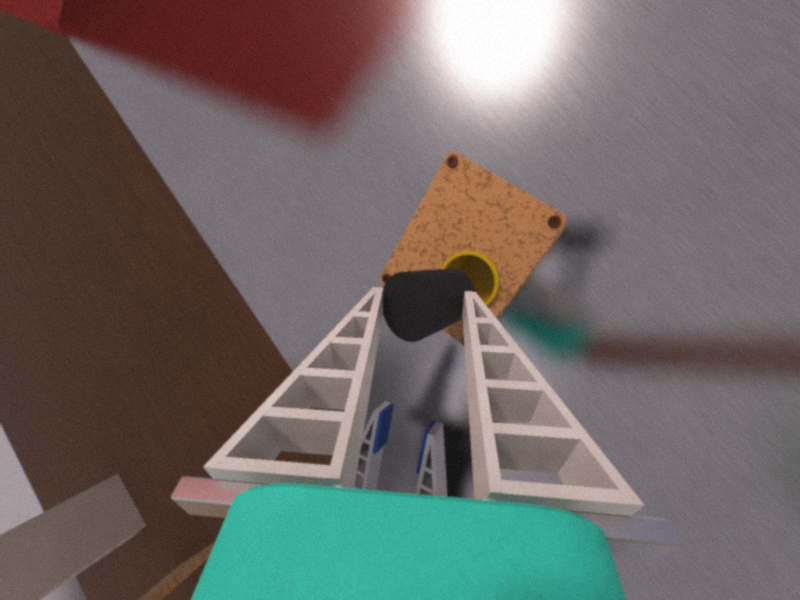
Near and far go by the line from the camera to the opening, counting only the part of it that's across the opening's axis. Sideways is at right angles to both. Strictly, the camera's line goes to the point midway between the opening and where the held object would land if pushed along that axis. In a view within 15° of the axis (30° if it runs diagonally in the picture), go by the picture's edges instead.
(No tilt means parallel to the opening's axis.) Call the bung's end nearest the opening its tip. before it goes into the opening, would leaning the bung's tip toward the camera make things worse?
yes
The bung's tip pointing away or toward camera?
toward
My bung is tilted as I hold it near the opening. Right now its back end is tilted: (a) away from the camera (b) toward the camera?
a
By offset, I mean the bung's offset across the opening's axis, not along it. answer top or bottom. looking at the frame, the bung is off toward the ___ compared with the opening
bottom
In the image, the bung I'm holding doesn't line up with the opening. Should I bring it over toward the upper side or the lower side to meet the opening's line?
upper
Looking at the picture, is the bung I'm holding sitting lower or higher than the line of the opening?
lower
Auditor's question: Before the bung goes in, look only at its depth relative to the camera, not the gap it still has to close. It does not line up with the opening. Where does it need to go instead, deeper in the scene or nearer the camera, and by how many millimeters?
Nearer the camera, 3.7 mm
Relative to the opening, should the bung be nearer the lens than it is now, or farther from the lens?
Nearer
